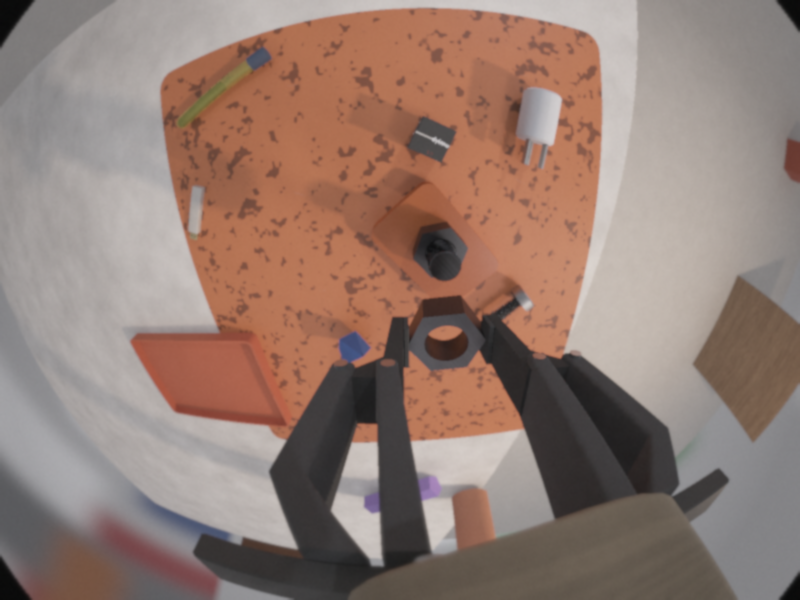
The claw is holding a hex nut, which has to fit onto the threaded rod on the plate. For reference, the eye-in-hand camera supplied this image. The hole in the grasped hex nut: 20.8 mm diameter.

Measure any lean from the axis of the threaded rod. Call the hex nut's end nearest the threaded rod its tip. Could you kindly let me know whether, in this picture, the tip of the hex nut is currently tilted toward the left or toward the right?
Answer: The tip is tilted toward the right.

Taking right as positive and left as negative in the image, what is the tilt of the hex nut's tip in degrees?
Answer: 3°

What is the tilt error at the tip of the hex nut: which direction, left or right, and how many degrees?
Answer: Right, 3°

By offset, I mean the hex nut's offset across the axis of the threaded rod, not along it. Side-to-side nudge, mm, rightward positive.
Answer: 9 mm

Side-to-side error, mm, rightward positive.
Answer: -9 mm

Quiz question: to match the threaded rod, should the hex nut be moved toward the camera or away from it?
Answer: Toward it

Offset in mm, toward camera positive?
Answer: -14 mm
